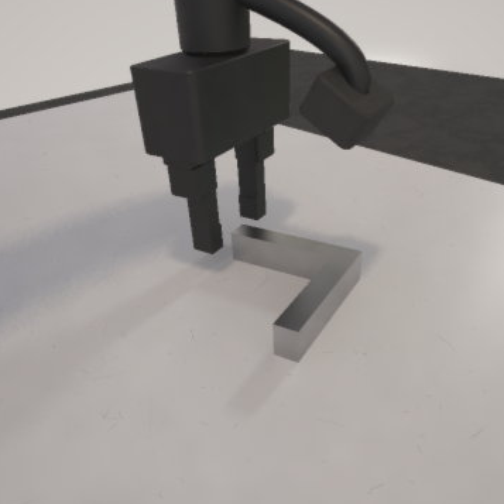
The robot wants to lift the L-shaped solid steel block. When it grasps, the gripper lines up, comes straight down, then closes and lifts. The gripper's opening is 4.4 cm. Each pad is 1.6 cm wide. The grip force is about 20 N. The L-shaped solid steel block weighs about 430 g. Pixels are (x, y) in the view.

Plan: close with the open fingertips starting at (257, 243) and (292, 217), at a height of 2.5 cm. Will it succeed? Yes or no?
No
